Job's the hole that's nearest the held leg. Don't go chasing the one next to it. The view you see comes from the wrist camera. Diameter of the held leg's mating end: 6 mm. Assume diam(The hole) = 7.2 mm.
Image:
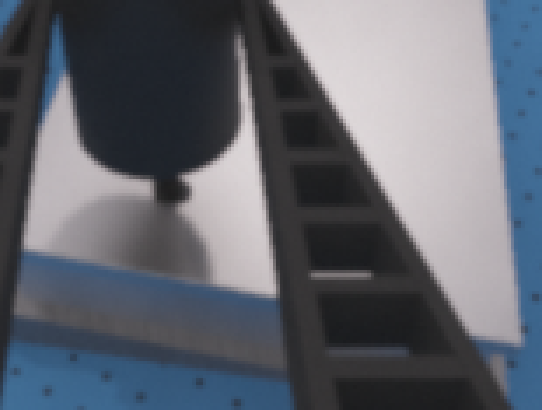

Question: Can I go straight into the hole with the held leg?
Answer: Not yet. Tilt the held leg's rear end 5° right and 5° towards the camera, pivoting on its tip. Shift the held leg 1.9 mm right and 1.9 mm away from the camera. Then guide it straight in.
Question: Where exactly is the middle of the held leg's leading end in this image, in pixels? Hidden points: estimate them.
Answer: [167, 195]
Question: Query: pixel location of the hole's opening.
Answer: [176, 191]
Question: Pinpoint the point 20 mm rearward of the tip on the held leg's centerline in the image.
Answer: [159, 124]
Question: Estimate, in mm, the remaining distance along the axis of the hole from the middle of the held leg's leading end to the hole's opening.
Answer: 1.1 mm
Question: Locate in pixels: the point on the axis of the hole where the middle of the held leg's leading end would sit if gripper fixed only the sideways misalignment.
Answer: [176, 188]
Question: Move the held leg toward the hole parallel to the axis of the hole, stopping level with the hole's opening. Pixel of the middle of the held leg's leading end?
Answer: [167, 198]
